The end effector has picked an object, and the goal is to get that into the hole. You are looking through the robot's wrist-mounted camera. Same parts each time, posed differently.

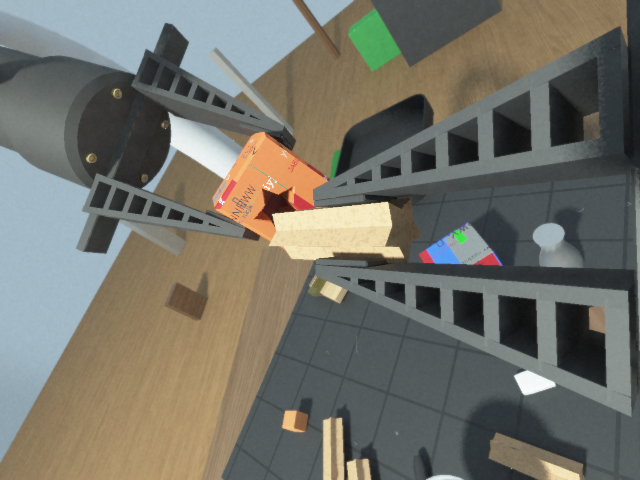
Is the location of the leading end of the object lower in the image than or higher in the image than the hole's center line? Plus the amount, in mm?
7.9 mm lower
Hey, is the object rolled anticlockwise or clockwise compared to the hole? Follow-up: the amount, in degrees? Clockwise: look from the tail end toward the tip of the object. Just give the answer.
1.3° anticlockwise
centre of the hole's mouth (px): [279, 209]
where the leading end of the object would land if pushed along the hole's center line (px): [281, 226]

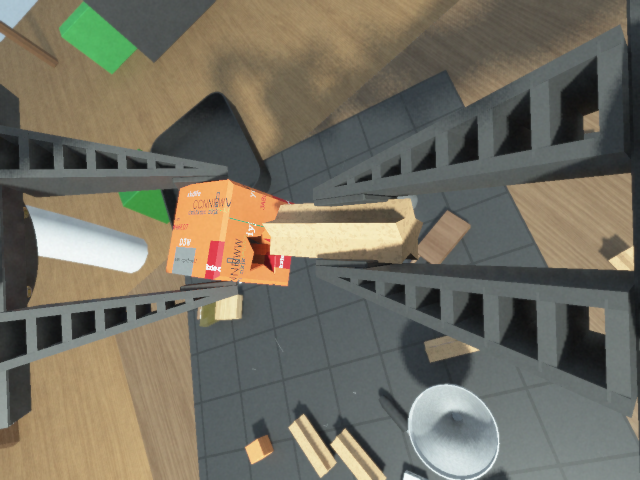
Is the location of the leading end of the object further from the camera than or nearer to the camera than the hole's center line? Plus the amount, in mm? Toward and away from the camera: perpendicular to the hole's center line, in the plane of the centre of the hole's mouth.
0.9 mm nearer
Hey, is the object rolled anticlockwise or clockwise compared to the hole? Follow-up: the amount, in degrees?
11.5° anticlockwise
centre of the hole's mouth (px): [266, 249]
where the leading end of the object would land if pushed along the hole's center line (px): [265, 231]

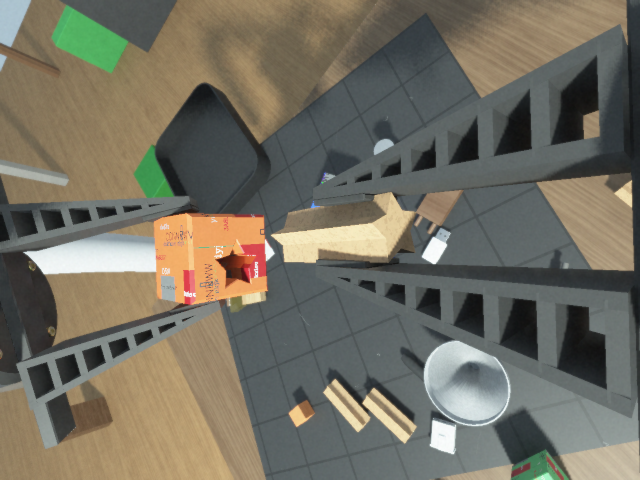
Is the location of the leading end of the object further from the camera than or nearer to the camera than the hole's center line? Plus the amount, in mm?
6.2 mm further
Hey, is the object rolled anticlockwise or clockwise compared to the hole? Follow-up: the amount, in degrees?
9.0° anticlockwise
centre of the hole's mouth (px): [237, 265]
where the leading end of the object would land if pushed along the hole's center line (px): [249, 240]

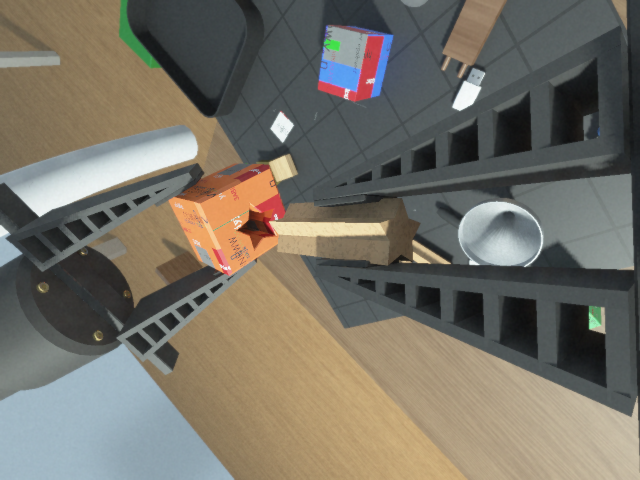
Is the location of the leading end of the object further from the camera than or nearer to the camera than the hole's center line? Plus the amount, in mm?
2.8 mm nearer
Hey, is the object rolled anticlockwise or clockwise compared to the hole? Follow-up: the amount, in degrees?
28.2° clockwise
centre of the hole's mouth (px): [259, 225]
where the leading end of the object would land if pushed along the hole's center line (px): [255, 220]
